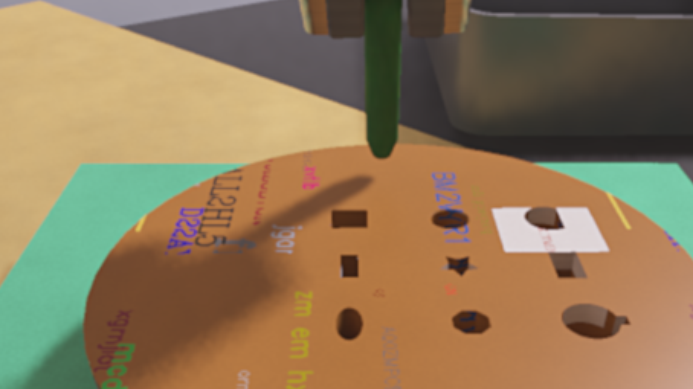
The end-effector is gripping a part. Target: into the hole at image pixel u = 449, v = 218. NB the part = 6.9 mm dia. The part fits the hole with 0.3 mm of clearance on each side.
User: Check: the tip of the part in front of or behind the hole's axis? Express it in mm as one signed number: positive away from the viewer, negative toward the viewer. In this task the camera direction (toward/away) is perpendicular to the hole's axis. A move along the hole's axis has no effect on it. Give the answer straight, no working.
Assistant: 19

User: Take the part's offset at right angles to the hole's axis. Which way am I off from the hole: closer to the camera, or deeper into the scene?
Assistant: Deeper into the scene.

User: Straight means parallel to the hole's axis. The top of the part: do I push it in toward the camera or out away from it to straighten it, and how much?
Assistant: Out away from the camera, 17 degrees

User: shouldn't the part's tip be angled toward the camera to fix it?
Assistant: yes

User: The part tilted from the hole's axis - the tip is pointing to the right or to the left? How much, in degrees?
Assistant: left, 1°

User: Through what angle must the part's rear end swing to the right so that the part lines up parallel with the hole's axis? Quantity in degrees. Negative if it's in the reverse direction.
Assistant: -1

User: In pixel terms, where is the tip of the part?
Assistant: [381, 152]

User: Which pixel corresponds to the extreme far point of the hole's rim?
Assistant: [449, 209]

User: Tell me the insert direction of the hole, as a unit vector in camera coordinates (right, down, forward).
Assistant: [-0.03, 0.78, 0.62]

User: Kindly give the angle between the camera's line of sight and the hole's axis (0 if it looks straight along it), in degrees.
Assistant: 60°

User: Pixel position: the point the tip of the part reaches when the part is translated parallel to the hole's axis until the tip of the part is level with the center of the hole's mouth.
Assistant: [381, 172]

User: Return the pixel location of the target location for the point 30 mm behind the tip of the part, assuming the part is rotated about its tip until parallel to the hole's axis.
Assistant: [383, 6]
